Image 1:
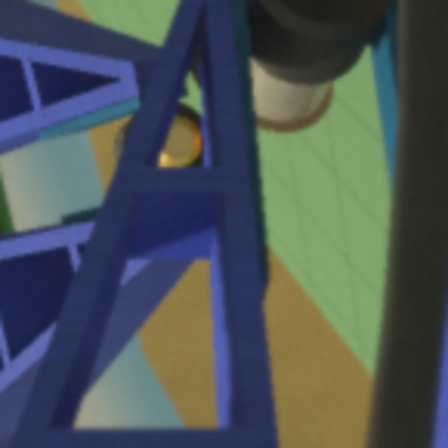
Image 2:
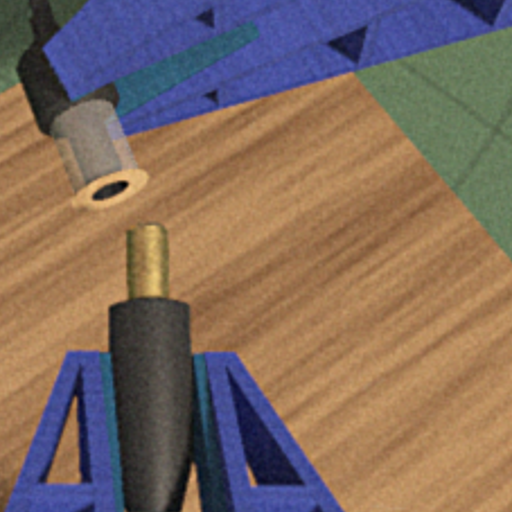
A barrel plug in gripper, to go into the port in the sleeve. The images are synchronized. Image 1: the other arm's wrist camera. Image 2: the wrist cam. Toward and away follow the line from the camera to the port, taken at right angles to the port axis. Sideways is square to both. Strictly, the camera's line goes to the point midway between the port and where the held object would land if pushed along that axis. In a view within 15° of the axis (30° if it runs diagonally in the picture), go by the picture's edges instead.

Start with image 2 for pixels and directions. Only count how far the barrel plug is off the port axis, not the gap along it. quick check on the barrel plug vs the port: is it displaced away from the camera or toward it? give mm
toward the camera, 9.5 mm

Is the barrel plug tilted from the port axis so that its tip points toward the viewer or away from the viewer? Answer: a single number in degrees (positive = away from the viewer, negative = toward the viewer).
-1.0

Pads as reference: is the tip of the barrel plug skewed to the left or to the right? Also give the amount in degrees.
0.0 deg

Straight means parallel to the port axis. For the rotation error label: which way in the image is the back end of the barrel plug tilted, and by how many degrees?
Left, 19.7°

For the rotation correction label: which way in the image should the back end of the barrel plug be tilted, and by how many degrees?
Right, 19.7°

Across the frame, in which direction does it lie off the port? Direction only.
right

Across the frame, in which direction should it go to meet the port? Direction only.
left
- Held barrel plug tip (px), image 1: (176, 141)
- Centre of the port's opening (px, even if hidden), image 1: (279, 81)
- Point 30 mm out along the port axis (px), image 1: (236, 183)
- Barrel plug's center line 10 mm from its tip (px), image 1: (168, 144)
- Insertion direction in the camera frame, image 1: [0.04, -0.47, -0.88]
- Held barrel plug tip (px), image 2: (146, 226)
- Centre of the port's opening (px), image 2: (110, 190)
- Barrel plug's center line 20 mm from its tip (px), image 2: (150, 376)
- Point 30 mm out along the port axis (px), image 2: (187, 383)
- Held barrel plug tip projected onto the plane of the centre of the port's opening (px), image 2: (119, 158)
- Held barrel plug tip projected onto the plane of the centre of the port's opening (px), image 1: (187, 103)
